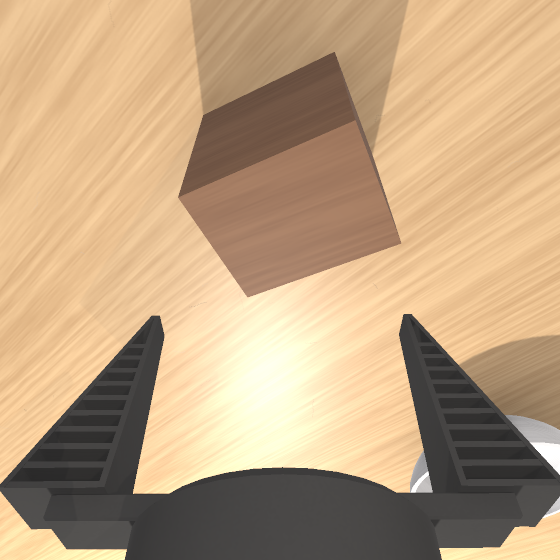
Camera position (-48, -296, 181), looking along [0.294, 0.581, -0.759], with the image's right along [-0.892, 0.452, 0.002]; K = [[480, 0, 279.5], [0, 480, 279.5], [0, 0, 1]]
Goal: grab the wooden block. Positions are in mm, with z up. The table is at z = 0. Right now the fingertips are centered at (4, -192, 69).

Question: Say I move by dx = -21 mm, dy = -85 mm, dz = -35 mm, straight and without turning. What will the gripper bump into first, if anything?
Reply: The wooden block

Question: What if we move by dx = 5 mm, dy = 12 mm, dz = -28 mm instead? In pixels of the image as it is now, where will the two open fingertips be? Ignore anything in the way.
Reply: (183, 297) and (384, 296)

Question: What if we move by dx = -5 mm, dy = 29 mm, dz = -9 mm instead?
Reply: (222, 350) and (432, 349)

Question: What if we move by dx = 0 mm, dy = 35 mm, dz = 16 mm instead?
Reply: (213, 420) and (440, 418)

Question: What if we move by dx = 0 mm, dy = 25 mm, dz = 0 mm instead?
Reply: (203, 368) and (422, 367)

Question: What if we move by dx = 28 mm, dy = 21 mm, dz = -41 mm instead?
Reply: (155, 307) and (336, 306)

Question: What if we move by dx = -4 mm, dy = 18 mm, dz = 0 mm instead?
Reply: (201, 353) and (427, 352)
